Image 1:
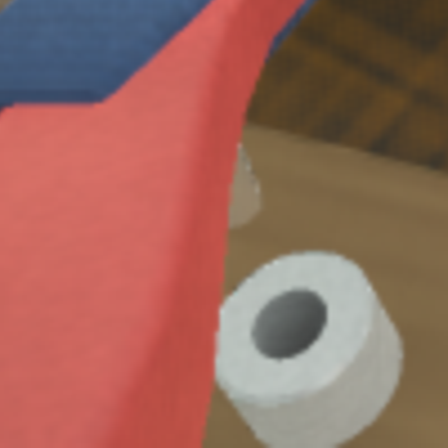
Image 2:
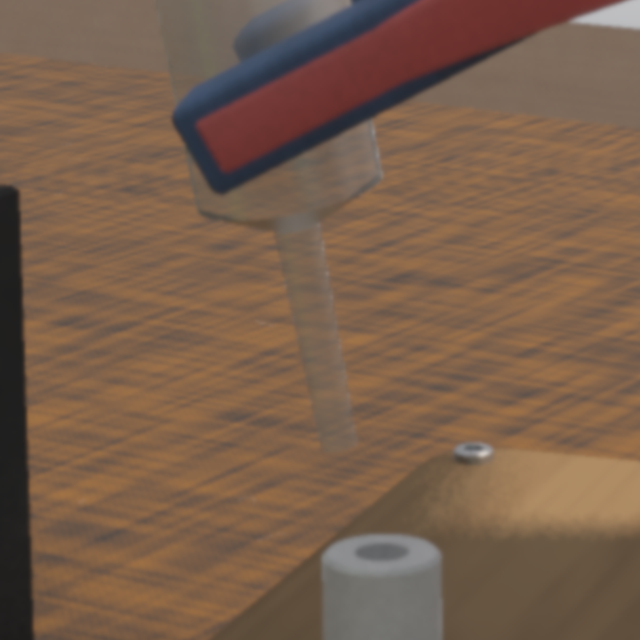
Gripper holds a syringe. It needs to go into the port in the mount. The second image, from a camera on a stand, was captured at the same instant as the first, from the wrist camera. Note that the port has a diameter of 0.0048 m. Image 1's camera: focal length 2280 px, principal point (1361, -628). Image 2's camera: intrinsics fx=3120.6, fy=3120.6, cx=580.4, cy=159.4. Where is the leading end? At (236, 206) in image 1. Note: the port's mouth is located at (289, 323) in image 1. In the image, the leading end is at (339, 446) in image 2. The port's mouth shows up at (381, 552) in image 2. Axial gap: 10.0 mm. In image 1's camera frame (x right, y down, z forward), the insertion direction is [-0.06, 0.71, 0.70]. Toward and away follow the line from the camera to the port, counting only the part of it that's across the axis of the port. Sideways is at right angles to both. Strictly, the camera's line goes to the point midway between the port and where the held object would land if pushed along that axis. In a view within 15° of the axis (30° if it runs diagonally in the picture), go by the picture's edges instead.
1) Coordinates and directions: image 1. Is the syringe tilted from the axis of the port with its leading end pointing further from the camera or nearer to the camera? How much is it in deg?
nearer, 9.0 deg
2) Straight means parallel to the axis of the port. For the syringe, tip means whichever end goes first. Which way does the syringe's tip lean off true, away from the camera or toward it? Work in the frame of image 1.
Toward
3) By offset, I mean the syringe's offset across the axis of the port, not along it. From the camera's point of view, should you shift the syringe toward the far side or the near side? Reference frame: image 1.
The near side
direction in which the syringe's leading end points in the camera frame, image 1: [-0.01, 0.82, 0.58]
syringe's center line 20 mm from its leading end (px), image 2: (295, 223)
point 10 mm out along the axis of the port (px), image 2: (380, 441)
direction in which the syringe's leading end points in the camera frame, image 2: [0.16, 0.96, 0.24]
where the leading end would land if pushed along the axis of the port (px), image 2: (340, 557)
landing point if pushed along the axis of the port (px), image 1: (278, 274)
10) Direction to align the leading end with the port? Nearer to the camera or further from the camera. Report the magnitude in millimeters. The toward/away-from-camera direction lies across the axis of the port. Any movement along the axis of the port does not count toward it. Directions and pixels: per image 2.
further, 1.3 mm
